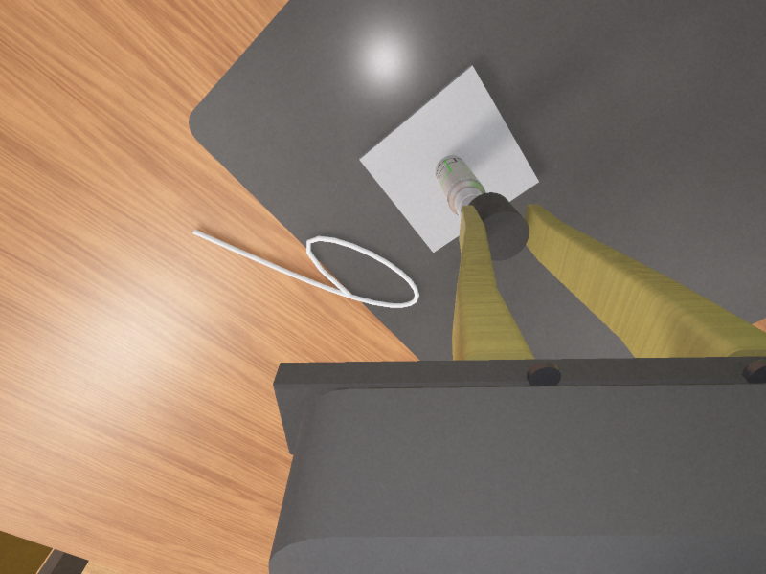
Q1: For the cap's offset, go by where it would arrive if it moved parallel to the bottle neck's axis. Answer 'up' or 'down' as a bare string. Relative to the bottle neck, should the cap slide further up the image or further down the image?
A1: down

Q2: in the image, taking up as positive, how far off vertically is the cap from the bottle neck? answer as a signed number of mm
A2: +2.7 mm

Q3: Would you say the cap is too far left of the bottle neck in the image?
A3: No
